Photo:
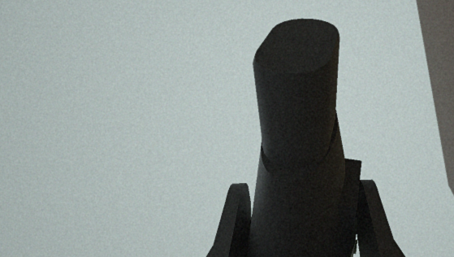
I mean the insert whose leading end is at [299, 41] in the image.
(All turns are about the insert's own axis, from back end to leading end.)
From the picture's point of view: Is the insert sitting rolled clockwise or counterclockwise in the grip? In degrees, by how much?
Clockwise, 13°
